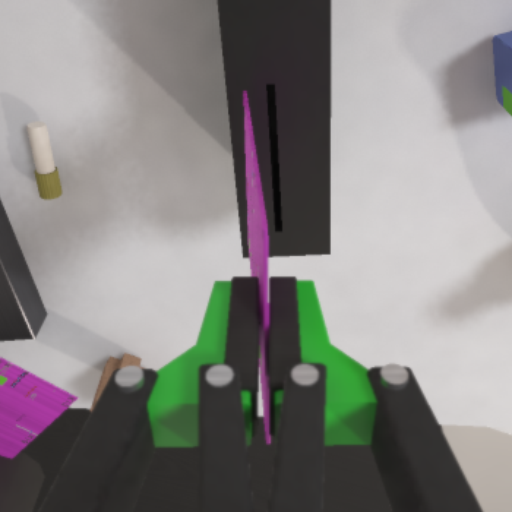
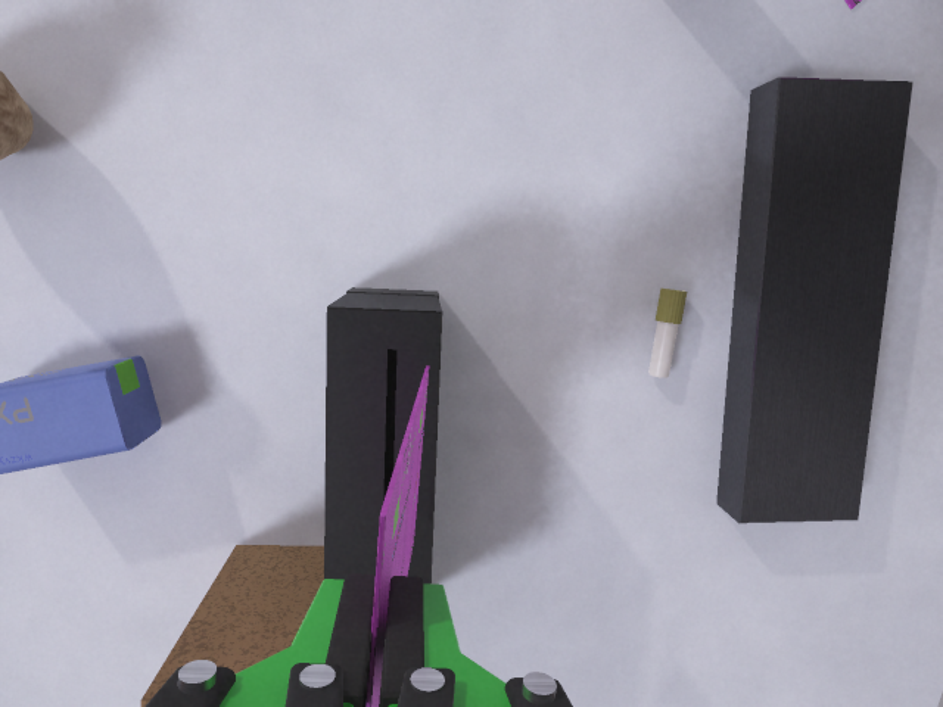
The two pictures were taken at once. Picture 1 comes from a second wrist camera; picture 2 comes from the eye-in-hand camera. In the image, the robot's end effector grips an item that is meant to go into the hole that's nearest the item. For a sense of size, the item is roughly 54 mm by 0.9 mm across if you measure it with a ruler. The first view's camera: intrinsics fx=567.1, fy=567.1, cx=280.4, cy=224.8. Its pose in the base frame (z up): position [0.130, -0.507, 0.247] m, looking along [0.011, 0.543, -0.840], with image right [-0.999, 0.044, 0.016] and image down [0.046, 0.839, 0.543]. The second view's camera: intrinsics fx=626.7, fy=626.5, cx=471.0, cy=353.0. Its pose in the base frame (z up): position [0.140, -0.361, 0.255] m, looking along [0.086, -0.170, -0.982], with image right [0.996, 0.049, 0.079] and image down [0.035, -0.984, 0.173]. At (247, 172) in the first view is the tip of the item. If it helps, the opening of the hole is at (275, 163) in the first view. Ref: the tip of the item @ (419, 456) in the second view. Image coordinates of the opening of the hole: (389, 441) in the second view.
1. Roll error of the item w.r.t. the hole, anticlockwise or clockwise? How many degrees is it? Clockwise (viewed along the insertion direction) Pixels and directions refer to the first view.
3 degrees clockwise
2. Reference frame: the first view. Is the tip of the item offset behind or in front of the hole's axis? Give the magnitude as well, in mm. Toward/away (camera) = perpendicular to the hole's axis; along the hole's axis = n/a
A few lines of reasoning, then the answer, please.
The first view: tip at (247, 172), hole at (275, 163)
The second view: tip at (419, 456), hole at (389, 441)
Let g be the gap along the axis, d the offset away from the first view's camera, and s the offset to the right in the first view
s ≈ -9.2 mm
In the first view it looks 2.6 mm out along the axis: 0.45 g + 0.89 d + 0.05 s = 2.6
In the second view it looks 3.0 mm out along the axis: 0.31 g - 0.95 d + 0.03 s = 3.0
Solving: g = 8.3 mm, d = -0.7 mm
=> 0.7 mm in front
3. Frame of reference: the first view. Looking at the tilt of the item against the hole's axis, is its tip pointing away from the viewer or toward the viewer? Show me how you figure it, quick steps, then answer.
Tip at (247, 172)
50 mm back along its center line: (256, 252)
If it were straight, that would be at (240, 264)
The difference has a component of 11.2 px toward the viewer
At about 3.21 px/mm, that's 11.2 / 3.21 = 3.5 mm
Its tail end leans asin(3.5 / 50) = 4° that way, so its tip points away from the viewer
=> Away
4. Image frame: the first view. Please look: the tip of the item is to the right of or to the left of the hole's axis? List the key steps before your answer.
Tip at (247, 172), hole at (275, 163)
Gap along the axis ≈ 8.4 mm
Pushed straight in, it lands at (248, 160)
Its miss has a component of 26.9 px to the left
Scale that way ≈ 2.94 px/mm
Offset = 26.9 / 2.94 = 9.1 mm
=> Left
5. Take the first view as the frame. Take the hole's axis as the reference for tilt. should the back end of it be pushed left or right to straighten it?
left
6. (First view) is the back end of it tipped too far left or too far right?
right
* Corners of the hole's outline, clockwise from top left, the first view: (266, 84), (275, 83), (282, 231), (275, 232)
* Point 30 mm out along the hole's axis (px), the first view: (275, 209)
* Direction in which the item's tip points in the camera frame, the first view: [-0.10, -0.48, 0.87]
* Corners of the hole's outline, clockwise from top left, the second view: (387, 349), (397, 349), (391, 528), (382, 528)
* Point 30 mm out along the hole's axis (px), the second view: (383, 478)
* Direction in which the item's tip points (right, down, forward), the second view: [0.01, -0.23, 0.97]
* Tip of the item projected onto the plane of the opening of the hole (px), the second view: (419, 447)
